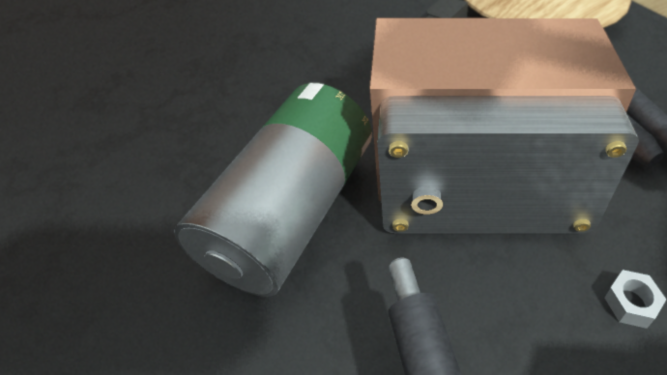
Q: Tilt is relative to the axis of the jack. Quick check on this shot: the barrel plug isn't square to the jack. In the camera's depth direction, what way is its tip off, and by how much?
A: Toward the camera, 4°

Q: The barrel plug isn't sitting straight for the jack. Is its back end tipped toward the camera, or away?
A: Away

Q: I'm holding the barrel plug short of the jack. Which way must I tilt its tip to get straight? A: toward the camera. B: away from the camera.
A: B

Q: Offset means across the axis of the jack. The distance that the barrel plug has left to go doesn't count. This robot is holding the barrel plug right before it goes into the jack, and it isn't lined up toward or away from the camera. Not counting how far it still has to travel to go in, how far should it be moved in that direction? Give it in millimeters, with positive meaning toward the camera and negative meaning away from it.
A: -5.8 mm

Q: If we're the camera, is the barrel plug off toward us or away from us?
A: toward us

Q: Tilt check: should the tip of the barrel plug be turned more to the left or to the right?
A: right

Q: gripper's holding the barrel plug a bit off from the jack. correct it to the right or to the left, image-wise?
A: to the right

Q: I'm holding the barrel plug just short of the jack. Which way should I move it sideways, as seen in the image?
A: Right.

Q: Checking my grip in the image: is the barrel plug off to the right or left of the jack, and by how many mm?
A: Left, 7.8 mm
